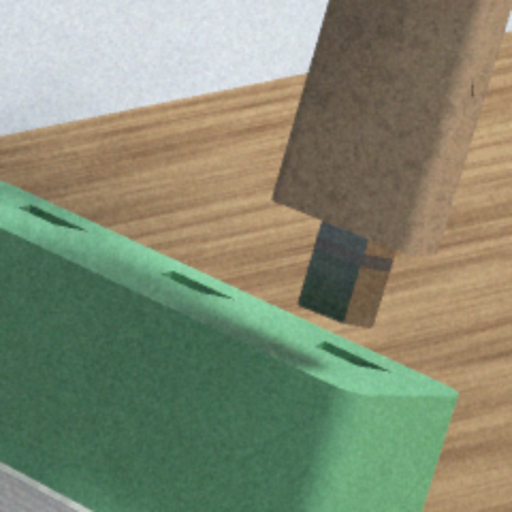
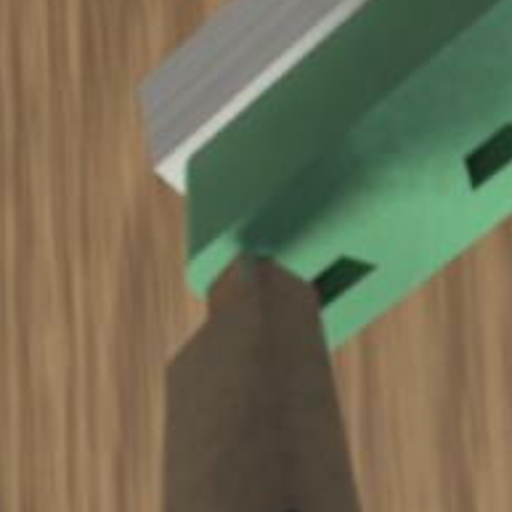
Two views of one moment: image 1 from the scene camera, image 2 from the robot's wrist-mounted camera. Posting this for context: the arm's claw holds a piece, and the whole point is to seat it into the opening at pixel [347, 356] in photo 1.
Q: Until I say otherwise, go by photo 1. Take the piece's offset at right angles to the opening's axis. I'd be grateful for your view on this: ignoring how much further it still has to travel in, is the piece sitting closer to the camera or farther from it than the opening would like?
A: closer
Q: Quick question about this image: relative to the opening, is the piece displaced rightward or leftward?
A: It's displaced leftward.
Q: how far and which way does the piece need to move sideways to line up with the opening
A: 3.8 mm right
